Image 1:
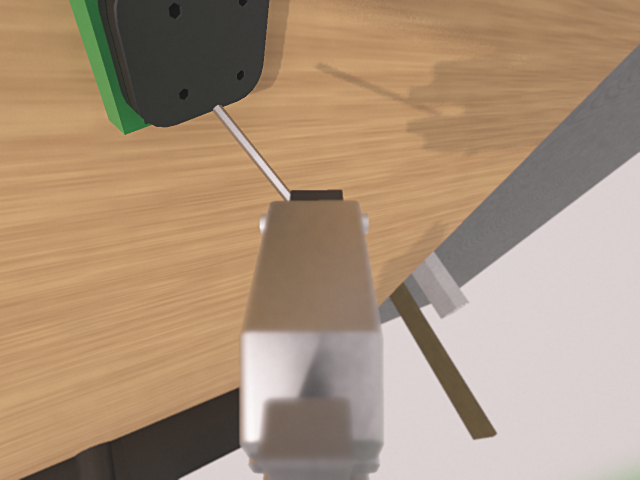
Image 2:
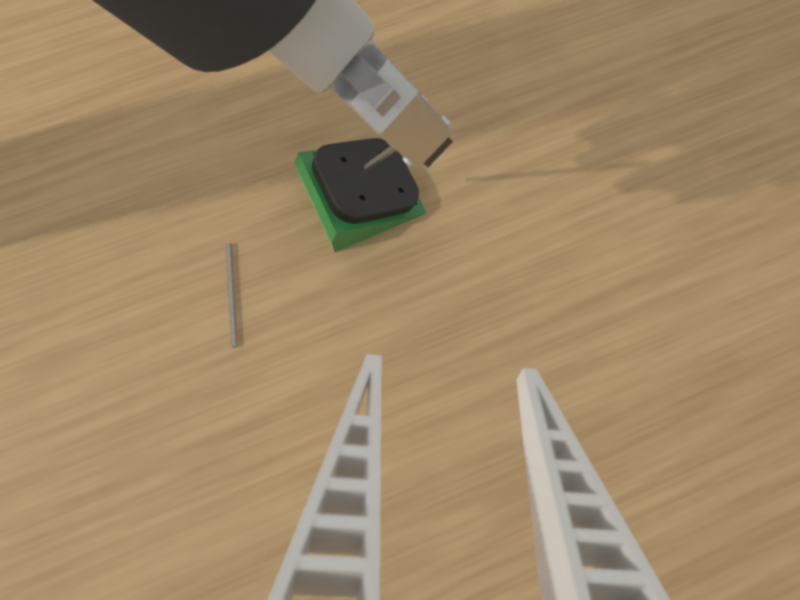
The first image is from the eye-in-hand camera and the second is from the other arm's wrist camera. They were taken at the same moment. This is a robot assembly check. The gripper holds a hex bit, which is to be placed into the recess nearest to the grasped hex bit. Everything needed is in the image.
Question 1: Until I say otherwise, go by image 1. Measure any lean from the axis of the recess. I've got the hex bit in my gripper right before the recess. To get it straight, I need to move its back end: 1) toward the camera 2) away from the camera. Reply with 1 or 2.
1
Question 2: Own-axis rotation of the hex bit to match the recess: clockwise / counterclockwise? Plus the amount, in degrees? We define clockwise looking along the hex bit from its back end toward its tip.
Can't tell exactly from this view: somewhere between 23° clockwise and 7° counterclockwise. I'd look again from closer, or from another side.
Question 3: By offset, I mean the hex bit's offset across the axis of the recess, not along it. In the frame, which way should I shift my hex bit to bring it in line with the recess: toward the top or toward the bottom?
bottom
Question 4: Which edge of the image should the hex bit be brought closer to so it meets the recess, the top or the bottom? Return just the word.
bottom
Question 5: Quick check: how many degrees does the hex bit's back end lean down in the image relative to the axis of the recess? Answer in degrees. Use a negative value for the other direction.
12
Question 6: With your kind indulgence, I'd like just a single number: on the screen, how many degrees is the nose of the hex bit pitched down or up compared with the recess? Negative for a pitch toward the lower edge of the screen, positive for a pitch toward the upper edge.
+12°
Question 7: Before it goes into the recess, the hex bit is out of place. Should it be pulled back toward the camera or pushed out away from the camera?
Pushed out
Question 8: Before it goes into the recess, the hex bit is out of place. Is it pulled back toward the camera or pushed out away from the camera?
Pulled back
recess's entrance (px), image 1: (184, 94)
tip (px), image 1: (216, 107)
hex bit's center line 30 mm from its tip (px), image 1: (274, 179)
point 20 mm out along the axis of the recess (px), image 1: (221, 125)
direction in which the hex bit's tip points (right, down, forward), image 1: [-0.63, -0.78, -0.05]
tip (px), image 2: (366, 167)
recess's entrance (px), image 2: (362, 197)
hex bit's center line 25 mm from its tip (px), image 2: (388, 151)
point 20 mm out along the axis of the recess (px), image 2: (374, 176)
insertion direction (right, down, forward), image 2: [-0.36, 0.43, 0.83]
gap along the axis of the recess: 19.1 mm
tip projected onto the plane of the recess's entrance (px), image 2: (356, 188)
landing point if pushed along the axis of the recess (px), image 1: (179, 77)
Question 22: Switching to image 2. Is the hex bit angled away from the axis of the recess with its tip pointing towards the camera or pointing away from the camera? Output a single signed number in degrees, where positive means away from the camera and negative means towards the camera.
13
